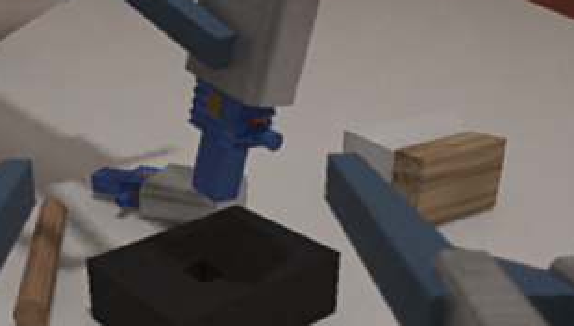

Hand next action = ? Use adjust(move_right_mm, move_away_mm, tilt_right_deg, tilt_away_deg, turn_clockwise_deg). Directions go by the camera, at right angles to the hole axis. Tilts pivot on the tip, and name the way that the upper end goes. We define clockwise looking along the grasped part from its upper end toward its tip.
adjust(-3.6, 4.1, -12, 2, -2)

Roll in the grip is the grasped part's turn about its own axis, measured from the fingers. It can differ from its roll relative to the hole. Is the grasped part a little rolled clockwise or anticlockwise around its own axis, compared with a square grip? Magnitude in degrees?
1 degree clockwise
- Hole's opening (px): (203, 269)
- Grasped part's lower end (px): (213, 192)
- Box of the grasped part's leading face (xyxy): [190, 181, 237, 203]
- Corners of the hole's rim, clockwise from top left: (179, 267), (202, 257), (227, 272), (204, 282)
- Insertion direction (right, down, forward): [0.05, 0.91, 0.42]
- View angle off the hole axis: 60 degrees
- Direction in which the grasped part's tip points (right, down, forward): [-0.16, 0.88, 0.46]
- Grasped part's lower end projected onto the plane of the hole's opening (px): (214, 276)
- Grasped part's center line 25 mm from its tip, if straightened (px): (212, 111)
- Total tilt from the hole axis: 12 degrees
